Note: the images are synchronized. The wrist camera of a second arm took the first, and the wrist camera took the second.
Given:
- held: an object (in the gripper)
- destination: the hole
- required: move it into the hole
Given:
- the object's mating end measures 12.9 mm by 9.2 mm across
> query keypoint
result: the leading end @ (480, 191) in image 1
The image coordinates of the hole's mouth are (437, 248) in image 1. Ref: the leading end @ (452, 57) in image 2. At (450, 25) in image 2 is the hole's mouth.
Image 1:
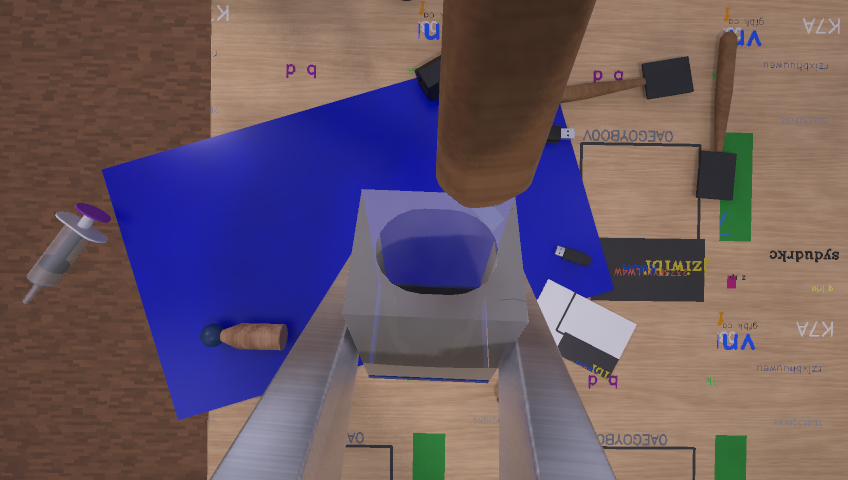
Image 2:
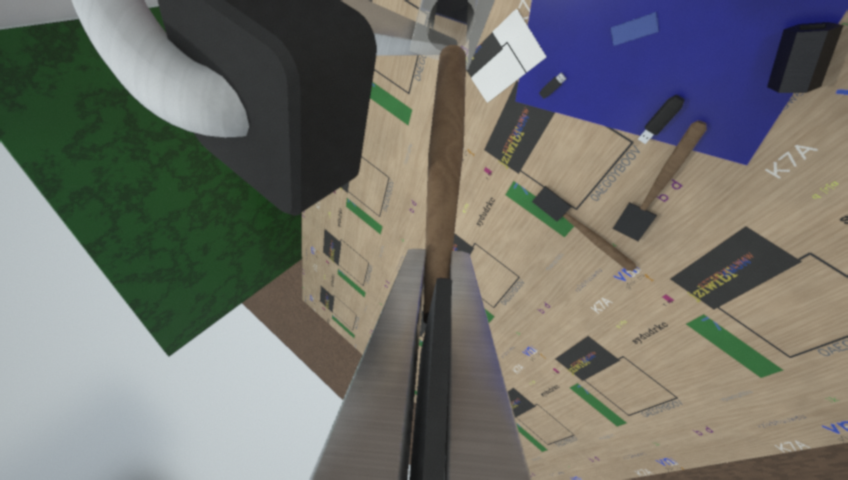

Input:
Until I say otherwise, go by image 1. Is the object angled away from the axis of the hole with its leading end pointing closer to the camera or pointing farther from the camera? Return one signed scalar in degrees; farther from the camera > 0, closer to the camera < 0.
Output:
0
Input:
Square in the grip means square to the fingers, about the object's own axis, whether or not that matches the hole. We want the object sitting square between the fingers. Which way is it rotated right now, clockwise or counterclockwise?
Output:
Right now it's rotated clockwise, by 5°.
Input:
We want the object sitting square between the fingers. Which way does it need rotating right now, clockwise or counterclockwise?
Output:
It needs rotating counterclockwise, by 5°.
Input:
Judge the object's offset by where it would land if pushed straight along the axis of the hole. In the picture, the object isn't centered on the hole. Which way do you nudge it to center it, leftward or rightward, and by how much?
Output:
Leftward, 5.1 mm
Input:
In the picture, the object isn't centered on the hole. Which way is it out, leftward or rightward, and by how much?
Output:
Rightward, 5.1 mm
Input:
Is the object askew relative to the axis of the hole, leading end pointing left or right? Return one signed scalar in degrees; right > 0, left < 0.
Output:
1
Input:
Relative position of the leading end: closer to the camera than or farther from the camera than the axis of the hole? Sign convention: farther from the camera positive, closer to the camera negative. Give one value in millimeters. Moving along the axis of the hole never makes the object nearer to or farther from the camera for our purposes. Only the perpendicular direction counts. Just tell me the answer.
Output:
3.8
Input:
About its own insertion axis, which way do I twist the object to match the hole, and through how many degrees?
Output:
Clockwise, through 10 degrees.
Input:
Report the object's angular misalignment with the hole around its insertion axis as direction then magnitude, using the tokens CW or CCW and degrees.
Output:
CCW 10
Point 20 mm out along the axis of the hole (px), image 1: (444, 161)
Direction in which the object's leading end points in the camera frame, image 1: [0.00, 0.54, 0.84]
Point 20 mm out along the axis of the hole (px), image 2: (447, 52)
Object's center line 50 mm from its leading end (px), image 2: (445, 149)
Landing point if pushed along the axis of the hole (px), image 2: (453, 43)
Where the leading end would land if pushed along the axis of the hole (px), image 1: (471, 234)
